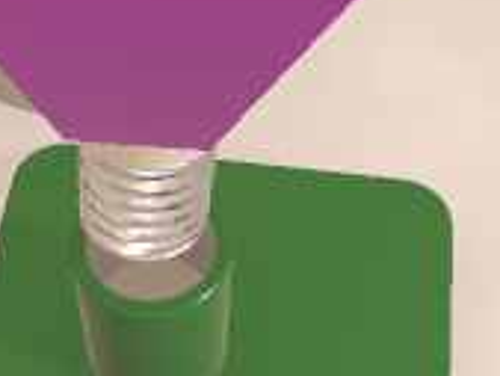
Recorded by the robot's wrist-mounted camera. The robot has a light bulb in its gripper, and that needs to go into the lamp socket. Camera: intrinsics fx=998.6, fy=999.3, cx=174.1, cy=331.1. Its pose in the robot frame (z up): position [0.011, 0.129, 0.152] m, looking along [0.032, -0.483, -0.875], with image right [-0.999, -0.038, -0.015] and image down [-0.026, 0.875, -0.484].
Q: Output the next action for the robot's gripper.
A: Swing the light bulb's back end 5° left and 7° towards the camera, pivoting on its lower end. Shift the light bulb 0.7 mm right and 0.9 mm away from the camera. Then slide it straight in.
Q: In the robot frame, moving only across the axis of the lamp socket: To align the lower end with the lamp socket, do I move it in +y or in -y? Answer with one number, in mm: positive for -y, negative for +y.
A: 0.9
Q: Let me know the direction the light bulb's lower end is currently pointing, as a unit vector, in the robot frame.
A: [0.07, 0.13, -0.99]
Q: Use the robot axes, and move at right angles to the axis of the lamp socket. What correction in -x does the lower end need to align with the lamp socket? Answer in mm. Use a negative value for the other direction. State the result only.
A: 0.6
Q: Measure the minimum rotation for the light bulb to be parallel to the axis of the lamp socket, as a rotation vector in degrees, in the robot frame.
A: [-7, 4, 0]
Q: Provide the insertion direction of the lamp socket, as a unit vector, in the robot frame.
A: [0.00, 0.00, -1.00]
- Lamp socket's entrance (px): (150, 244)
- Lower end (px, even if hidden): (143, 215)
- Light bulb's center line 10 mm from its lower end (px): (146, 160)
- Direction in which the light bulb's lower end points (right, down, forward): [-0.06, 0.59, 0.81]
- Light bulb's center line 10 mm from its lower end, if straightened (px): (140, 167)
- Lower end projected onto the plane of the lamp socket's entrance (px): (146, 249)
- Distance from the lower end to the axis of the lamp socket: 1.1 mm
